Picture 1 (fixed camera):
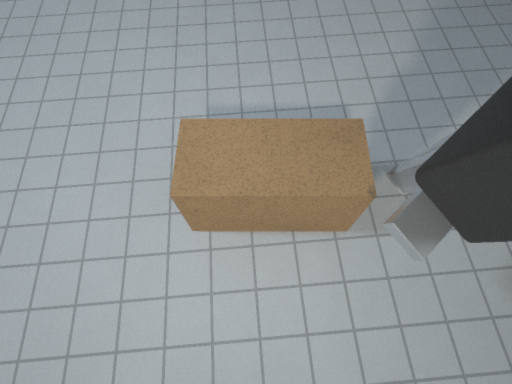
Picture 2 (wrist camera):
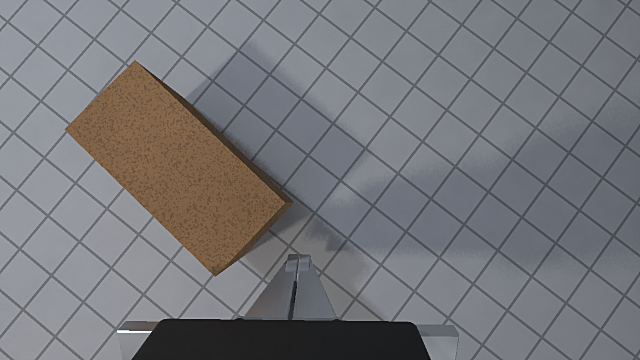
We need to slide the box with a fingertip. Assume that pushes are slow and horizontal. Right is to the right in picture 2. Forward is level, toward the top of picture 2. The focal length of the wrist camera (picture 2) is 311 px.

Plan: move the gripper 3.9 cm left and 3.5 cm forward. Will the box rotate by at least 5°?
No.
